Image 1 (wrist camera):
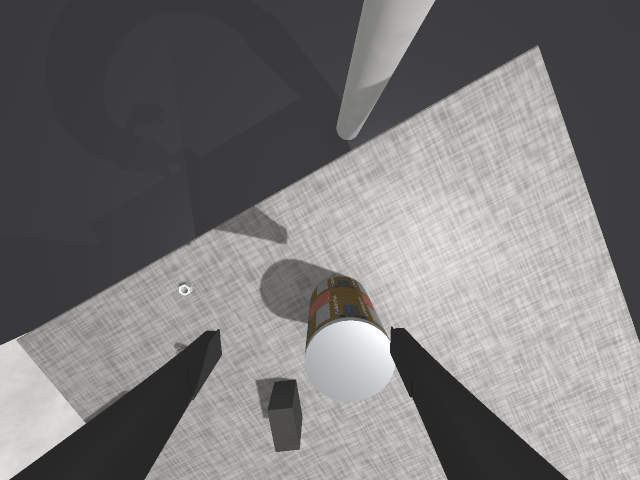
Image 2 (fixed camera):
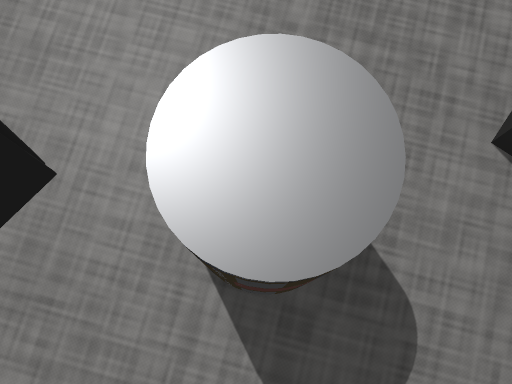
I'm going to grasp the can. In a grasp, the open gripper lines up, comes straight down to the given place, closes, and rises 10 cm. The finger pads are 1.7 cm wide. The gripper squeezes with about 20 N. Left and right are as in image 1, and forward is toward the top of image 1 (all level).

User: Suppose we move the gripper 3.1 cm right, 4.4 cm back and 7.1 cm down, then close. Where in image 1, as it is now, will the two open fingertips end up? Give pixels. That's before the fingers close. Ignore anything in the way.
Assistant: [291, 339] and [399, 337]

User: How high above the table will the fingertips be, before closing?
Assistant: 8.7 cm

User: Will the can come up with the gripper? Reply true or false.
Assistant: true

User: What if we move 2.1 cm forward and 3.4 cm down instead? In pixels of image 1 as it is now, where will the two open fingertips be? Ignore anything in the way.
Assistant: [239, 285] and [377, 283]

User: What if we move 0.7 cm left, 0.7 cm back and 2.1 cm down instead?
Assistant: [225, 333] and [370, 331]
